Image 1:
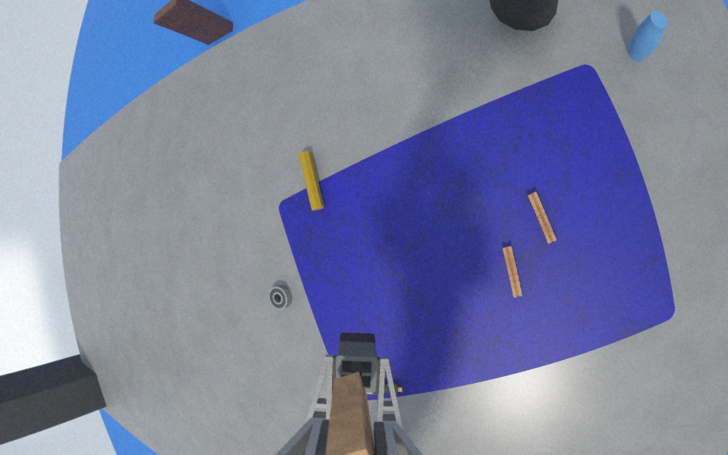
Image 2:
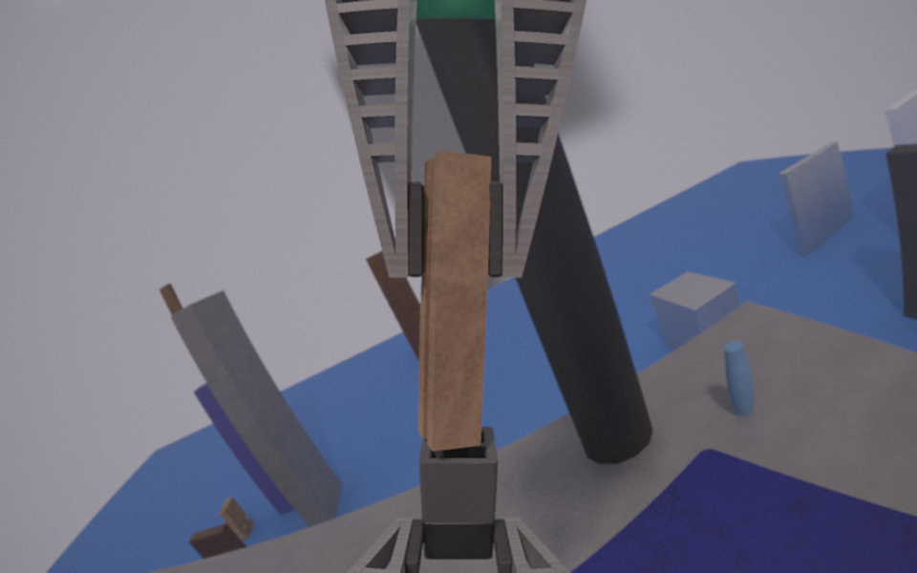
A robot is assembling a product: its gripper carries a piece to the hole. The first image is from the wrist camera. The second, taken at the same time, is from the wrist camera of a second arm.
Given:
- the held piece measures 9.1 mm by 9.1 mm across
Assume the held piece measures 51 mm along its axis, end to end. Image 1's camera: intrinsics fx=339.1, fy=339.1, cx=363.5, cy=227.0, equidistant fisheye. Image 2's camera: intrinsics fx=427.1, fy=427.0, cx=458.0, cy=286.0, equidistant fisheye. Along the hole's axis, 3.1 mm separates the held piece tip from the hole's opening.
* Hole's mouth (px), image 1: (356, 374)
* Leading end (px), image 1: (350, 386)
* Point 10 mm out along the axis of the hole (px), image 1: (355, 387)
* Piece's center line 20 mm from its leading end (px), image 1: (351, 410)
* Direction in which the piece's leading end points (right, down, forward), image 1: [-0.04, 0.08, 1.00]
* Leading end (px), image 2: (448, 438)
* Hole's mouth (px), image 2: (458, 443)
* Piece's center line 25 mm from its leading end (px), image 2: (452, 305)
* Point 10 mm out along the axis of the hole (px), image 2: (458, 398)
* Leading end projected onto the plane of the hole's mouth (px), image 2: (448, 452)
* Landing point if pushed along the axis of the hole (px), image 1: (350, 382)
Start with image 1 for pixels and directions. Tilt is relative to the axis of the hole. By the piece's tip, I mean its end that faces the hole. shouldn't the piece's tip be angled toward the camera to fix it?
yes
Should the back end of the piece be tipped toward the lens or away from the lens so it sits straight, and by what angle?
Away from the lens, 6°
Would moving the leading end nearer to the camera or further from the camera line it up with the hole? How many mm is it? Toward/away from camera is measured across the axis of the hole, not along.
3.4 mm nearer
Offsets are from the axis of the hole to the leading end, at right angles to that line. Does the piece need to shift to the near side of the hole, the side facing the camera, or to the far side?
near
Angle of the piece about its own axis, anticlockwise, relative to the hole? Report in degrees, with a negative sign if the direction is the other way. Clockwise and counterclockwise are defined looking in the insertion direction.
+21
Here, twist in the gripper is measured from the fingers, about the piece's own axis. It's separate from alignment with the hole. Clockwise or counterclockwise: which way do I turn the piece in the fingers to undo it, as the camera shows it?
clockwise
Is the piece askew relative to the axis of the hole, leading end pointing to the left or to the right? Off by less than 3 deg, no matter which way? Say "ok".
ok
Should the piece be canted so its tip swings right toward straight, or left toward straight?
Right
